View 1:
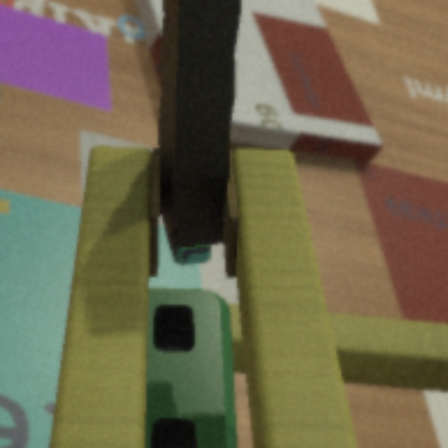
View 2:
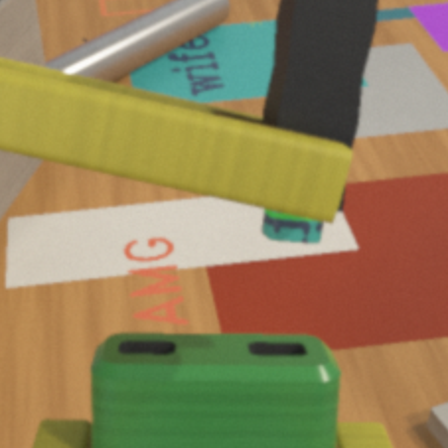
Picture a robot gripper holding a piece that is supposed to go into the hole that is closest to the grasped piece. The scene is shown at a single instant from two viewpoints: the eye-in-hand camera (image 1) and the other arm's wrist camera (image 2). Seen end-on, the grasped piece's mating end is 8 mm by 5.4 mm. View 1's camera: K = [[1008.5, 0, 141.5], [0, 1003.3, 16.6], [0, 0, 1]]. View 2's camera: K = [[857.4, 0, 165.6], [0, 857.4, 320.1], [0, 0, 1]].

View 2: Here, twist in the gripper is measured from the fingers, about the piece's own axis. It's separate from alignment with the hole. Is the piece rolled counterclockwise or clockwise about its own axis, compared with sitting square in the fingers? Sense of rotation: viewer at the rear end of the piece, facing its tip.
counterclockwise
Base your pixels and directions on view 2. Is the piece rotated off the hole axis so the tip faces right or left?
left
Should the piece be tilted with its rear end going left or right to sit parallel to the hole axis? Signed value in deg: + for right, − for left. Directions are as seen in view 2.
-6
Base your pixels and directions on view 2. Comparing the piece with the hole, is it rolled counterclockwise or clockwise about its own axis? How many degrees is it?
counterclockwise, 10°
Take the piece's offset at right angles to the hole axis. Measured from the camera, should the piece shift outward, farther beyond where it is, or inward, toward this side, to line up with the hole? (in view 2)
Outward
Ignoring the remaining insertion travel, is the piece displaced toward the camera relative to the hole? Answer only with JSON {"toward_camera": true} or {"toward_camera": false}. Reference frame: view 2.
{"toward_camera": true}
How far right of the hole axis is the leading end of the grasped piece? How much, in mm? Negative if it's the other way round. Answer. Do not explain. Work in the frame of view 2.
+1.1
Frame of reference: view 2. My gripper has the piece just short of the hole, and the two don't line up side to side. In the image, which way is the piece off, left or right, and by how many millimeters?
Right, 1.1 mm
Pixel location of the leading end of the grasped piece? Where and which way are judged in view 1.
(188, 245)
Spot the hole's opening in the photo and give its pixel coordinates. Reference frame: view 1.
(174, 327)
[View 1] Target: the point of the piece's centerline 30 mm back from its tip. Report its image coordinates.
(196, 69)
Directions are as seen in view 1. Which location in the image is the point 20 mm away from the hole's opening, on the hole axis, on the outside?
(177, 238)
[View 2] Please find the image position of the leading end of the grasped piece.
(290, 238)
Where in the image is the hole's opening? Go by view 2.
(277, 348)
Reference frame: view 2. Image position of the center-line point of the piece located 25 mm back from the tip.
(319, 57)
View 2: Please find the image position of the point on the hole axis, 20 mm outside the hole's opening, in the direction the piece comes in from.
(283, 218)
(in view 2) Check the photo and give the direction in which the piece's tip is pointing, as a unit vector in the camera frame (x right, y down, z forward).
[-0.11, 0.94, 0.31]
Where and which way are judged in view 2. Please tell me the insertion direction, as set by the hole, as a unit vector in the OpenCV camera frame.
[0.00, 0.95, 0.31]
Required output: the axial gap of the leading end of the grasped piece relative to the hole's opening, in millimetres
17.5 mm
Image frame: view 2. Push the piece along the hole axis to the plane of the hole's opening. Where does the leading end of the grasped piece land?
(284, 352)
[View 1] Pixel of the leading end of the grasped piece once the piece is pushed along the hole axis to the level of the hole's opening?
(184, 322)
